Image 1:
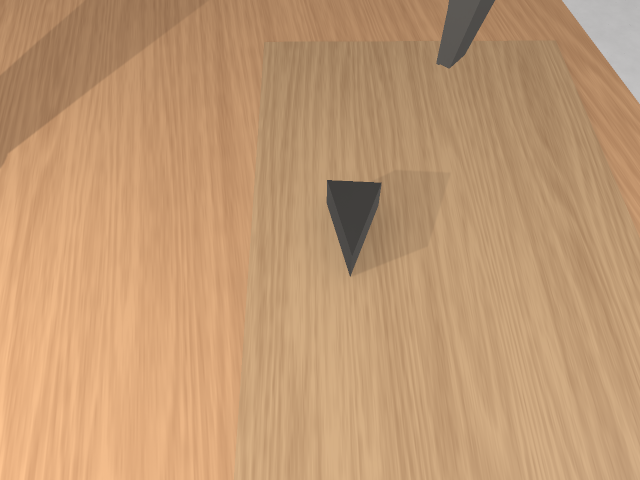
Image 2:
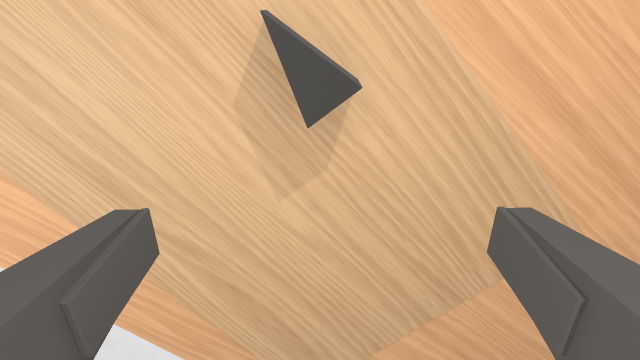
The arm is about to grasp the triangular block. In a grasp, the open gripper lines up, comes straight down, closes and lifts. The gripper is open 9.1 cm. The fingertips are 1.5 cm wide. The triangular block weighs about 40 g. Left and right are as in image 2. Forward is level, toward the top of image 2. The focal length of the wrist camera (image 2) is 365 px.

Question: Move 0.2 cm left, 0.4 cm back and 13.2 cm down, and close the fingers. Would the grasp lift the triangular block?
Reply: No

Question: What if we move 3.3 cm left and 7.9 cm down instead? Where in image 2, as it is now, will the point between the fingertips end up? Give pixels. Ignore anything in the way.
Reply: [250, 136]

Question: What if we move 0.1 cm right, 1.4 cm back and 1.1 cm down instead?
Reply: [325, 248]

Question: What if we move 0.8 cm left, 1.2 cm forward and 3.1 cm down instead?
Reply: [299, 148]

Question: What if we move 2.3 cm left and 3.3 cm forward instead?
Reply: [222, 110]

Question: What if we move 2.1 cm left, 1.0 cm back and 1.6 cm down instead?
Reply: [258, 229]

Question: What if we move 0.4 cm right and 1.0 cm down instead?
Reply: [335, 212]

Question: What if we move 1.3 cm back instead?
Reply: [322, 267]
